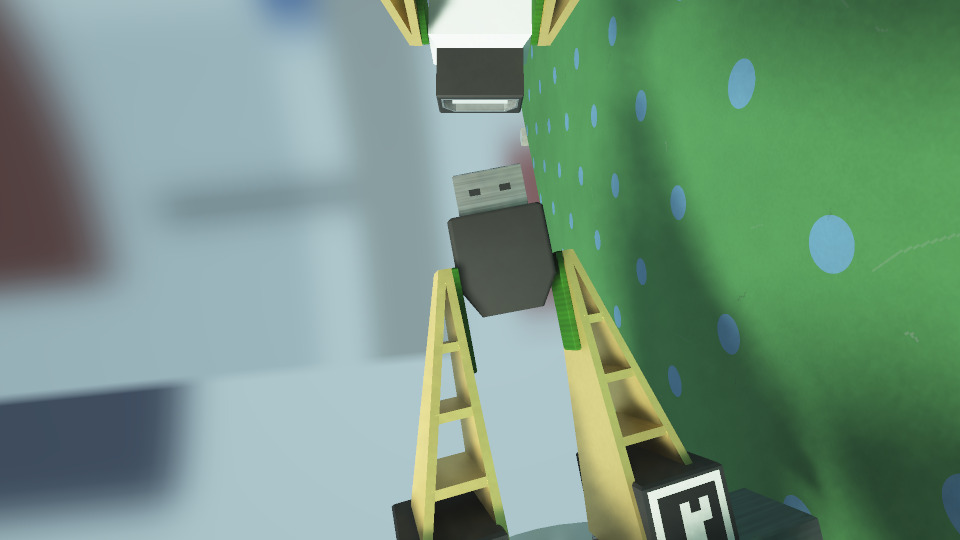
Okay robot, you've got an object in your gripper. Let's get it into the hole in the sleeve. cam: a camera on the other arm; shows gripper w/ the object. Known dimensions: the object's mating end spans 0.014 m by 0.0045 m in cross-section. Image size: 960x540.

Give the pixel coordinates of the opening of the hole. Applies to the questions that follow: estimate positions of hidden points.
(479, 105)
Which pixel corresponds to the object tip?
(485, 172)
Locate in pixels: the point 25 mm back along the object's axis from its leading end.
(509, 291)
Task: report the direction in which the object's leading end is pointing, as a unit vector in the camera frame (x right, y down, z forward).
[-0.18, -0.98, 0.09]
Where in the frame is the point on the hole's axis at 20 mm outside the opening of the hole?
(479, 202)
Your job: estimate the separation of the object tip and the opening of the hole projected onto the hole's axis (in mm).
13 mm
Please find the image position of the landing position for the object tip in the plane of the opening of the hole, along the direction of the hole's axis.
(485, 111)
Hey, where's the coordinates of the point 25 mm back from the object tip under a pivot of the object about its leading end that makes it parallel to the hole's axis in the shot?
(486, 293)
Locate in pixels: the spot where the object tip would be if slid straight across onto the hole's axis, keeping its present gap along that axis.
(479, 168)
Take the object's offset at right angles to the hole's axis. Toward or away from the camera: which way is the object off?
Away from the camera
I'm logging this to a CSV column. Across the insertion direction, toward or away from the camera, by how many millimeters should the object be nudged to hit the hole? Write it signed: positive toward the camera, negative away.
3
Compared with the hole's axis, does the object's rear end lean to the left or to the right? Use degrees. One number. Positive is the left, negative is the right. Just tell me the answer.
-11
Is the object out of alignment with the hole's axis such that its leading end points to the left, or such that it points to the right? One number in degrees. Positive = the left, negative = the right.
11
